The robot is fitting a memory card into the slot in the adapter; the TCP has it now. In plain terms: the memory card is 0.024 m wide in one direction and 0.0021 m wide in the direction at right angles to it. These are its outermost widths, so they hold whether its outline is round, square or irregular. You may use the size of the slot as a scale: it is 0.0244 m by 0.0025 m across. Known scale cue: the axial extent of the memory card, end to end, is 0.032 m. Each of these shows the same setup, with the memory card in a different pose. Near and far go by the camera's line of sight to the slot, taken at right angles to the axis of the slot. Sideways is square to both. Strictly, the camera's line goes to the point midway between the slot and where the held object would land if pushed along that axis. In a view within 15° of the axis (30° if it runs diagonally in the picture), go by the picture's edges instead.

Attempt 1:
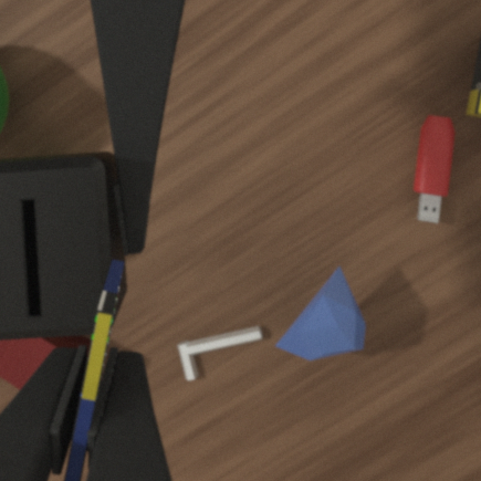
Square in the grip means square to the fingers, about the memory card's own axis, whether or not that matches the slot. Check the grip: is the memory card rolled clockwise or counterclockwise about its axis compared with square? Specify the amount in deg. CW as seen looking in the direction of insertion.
9° clockwise

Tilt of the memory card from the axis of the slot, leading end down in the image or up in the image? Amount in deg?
0°
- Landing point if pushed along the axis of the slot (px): [121, 292]

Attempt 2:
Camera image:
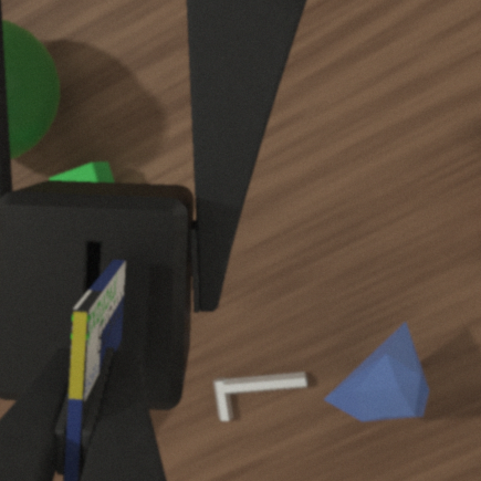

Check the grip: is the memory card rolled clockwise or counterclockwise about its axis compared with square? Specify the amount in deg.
1° clockwise

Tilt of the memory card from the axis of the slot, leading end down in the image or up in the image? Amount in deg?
0°
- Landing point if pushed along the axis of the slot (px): [119, 322]

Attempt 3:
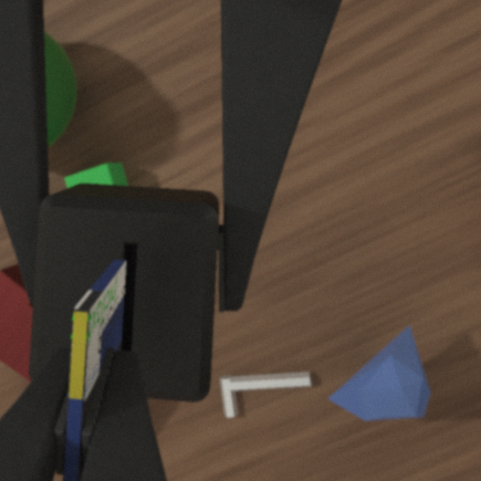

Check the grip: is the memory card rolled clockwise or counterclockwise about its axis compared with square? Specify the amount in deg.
1° clockwise
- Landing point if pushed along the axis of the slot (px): [127, 309]
